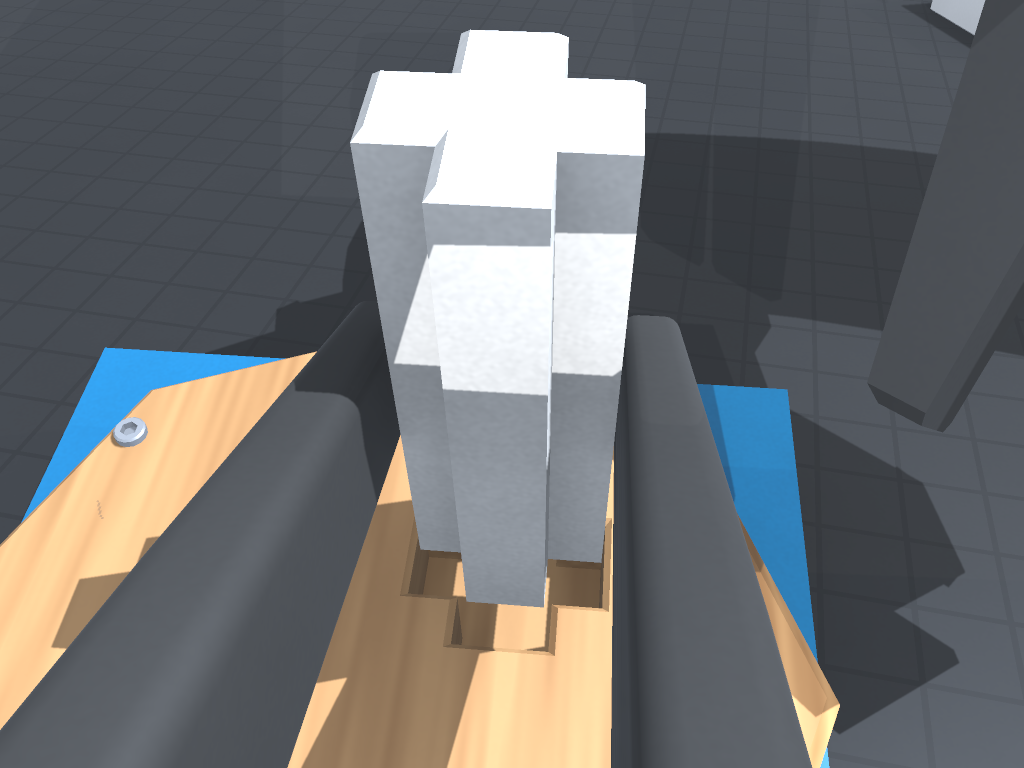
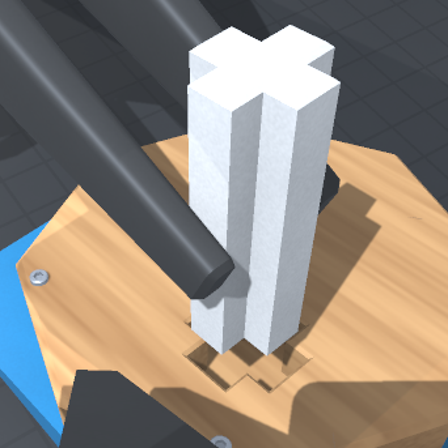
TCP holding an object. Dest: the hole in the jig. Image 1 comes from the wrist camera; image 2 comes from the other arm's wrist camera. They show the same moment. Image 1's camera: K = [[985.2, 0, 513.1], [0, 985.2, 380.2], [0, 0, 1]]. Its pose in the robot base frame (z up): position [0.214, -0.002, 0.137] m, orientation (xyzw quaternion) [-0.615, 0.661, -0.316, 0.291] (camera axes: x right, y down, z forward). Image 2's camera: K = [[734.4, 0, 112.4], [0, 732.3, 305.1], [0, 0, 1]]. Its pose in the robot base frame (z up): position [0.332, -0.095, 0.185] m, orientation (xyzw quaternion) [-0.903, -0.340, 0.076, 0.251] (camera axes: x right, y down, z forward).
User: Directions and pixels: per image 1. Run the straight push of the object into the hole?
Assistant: Yes. It's lined up and straight, so guide it straight in.
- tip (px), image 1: (513, 527)
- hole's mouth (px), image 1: (508, 555)
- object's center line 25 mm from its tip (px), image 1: (510, 413)
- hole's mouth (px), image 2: (246, 338)
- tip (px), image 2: (243, 316)
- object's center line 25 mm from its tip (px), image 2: (249, 240)
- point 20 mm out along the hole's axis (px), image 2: (251, 284)
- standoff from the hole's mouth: 9 mm
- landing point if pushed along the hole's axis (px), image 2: (241, 338)
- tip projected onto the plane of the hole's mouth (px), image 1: (514, 561)

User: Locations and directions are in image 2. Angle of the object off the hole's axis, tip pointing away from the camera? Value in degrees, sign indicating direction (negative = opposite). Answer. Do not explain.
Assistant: 0
